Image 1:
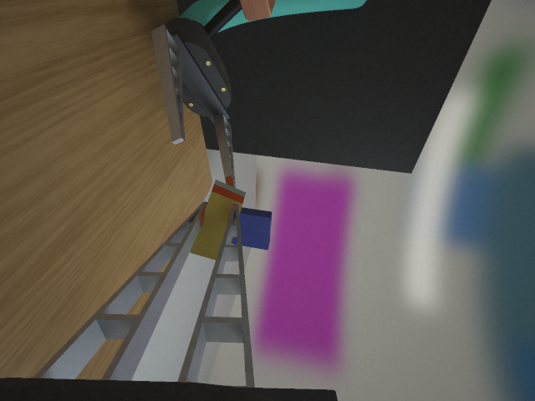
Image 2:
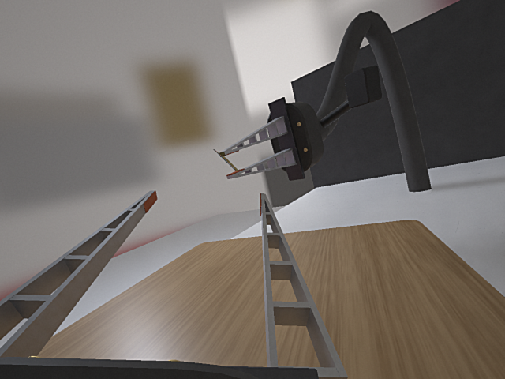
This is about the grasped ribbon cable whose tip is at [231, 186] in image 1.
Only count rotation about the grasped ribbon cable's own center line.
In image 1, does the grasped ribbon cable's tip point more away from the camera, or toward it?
Away
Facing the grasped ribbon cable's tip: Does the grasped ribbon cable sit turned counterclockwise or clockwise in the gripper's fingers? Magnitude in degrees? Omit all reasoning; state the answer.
29.0° counterclockwise
